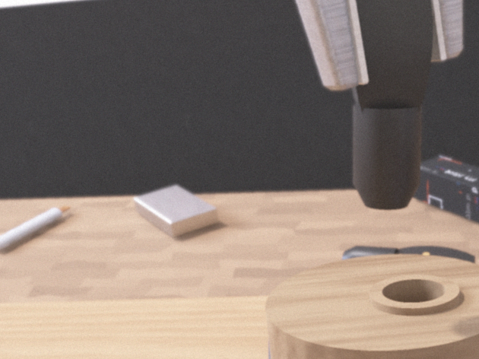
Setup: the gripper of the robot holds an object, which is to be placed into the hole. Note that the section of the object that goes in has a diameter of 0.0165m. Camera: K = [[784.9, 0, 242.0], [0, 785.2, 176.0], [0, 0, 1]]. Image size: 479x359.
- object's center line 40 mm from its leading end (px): (388, 43)
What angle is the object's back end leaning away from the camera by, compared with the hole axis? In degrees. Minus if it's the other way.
2
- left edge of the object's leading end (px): (364, 204)
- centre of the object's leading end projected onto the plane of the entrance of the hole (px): (394, 312)
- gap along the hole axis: 29.0 mm
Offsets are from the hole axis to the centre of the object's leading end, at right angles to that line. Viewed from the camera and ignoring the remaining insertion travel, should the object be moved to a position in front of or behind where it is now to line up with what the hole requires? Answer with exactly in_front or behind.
behind
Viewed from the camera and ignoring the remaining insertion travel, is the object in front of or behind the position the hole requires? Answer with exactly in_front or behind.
in_front
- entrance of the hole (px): (413, 290)
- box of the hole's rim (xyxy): [381, 279, 445, 302]
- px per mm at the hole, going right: 3.7
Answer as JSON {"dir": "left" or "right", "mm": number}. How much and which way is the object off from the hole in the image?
{"dir": "left", "mm": 5.5}
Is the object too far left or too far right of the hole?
left
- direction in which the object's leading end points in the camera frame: [0.02, 0.98, 0.20]
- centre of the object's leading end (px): (386, 204)
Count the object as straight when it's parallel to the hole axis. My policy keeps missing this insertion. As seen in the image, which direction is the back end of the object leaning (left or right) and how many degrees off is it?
Right, 5 degrees
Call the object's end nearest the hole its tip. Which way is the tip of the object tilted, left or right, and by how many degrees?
Left, 5 degrees
